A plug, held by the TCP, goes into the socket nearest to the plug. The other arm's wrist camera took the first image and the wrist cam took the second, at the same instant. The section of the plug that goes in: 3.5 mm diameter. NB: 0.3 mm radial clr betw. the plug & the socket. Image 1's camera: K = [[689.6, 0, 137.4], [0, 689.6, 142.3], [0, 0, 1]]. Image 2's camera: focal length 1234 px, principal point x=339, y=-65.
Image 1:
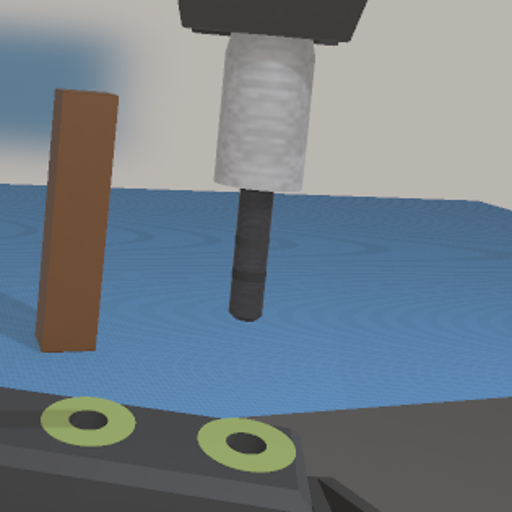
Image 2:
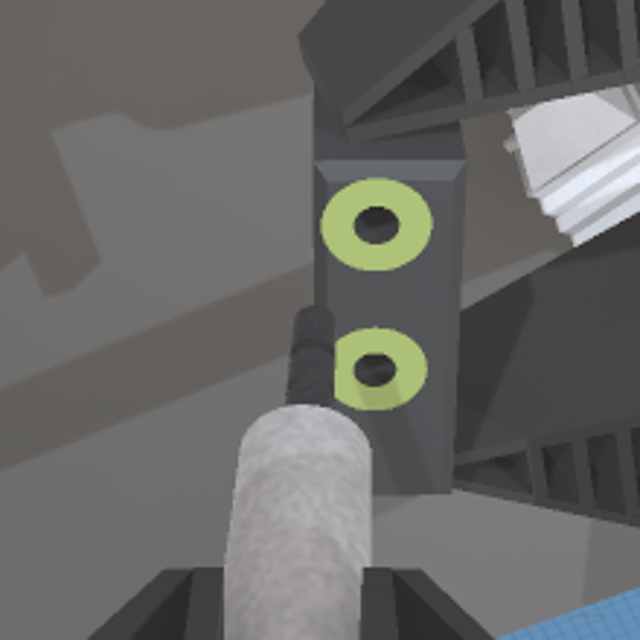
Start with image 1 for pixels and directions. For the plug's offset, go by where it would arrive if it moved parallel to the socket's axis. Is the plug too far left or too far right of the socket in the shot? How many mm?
Left, 1.3 mm
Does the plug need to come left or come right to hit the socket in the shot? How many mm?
Right, 1.3 mm
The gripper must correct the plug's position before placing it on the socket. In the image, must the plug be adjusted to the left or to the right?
To the right
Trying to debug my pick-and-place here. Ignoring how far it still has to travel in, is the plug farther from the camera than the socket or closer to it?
Farther
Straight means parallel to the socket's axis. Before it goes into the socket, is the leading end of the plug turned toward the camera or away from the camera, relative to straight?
toward
